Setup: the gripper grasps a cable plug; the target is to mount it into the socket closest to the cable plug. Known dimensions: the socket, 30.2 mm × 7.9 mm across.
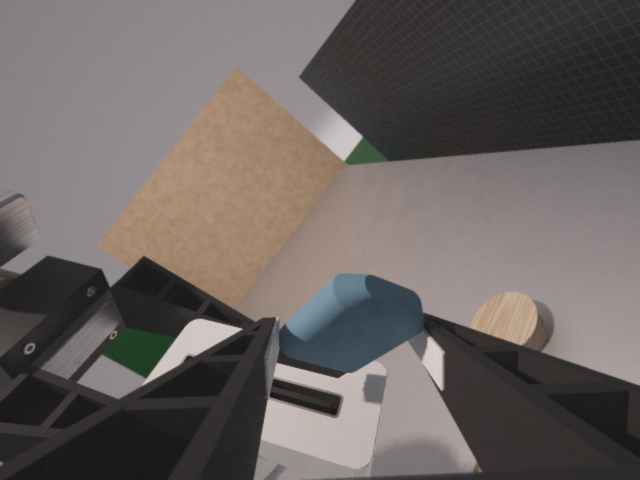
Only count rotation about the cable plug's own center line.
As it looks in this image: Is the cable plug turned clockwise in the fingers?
Yes

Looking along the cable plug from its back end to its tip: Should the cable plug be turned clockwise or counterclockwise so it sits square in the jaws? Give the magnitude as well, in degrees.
3° counterclockwise
